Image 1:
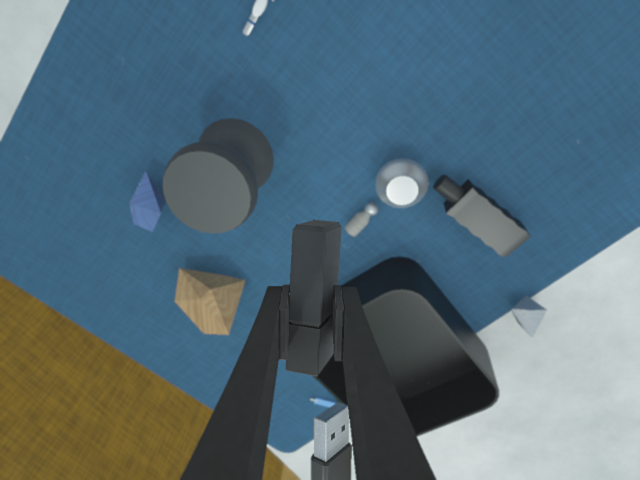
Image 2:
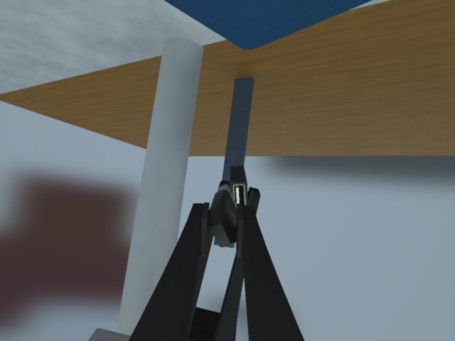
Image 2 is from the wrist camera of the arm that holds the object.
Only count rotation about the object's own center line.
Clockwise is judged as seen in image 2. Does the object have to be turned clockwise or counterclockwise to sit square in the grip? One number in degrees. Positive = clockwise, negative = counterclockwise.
26
